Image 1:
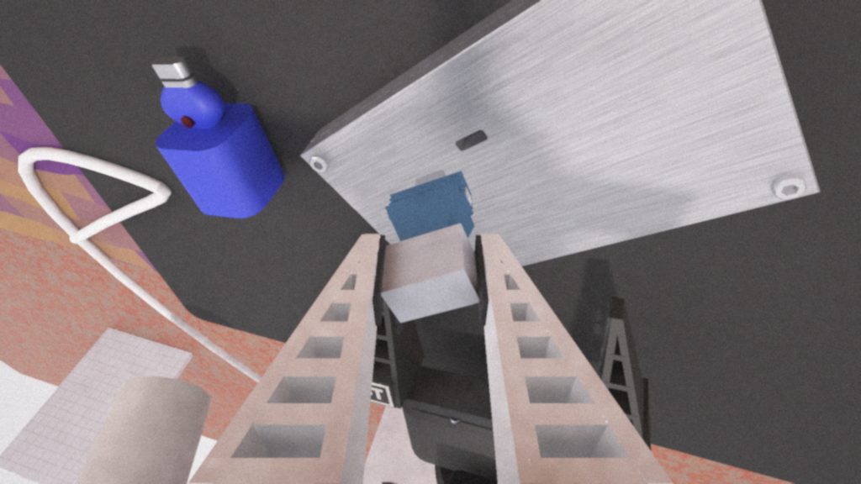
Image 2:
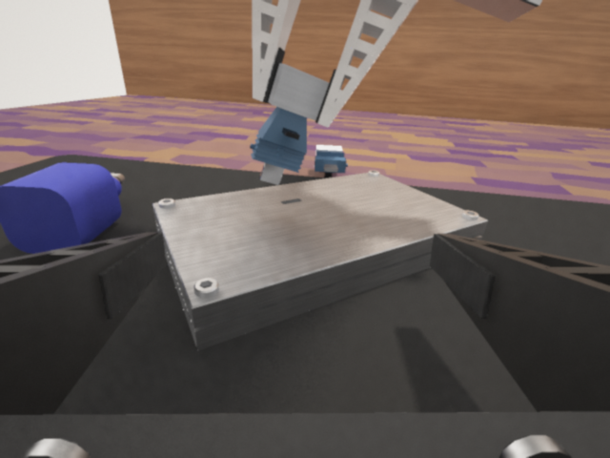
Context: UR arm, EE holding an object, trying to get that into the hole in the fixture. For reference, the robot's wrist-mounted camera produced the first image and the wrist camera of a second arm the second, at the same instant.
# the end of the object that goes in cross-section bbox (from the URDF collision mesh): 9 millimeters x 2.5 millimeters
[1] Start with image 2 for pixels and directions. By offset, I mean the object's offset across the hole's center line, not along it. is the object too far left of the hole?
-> yes

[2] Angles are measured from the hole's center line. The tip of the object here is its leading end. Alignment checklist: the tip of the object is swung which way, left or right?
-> left

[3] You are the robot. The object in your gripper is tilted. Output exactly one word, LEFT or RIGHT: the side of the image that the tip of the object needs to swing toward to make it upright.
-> RIGHT

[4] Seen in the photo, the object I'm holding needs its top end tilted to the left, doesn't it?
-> Yes

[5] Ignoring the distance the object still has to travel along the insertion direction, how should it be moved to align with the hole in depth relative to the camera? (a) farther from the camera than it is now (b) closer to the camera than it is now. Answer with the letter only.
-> a

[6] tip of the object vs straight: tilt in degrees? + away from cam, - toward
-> -3°
